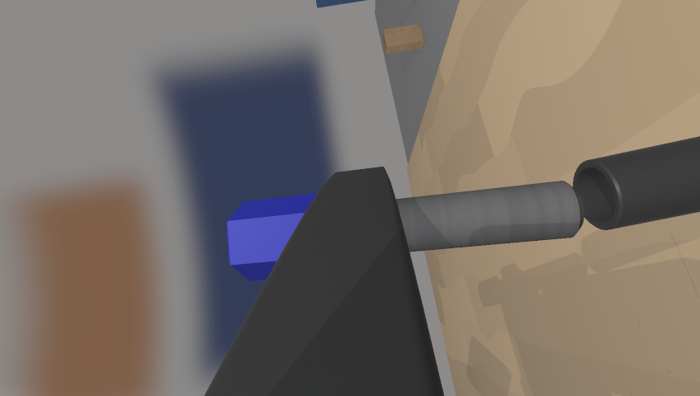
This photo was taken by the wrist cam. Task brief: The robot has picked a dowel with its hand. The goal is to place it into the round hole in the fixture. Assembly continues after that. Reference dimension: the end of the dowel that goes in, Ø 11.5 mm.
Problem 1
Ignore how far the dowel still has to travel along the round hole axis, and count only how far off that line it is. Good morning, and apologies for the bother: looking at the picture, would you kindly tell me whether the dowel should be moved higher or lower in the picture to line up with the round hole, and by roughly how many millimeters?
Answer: Higher, by 2 mm
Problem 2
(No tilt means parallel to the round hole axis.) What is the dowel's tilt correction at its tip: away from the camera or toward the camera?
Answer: The tip needs 3.4° away from the camera.
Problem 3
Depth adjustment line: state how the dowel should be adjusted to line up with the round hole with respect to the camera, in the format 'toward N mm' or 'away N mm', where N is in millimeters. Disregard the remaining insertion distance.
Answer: away 2 mm
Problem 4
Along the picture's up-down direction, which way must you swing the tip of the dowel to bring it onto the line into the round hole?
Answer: Upward
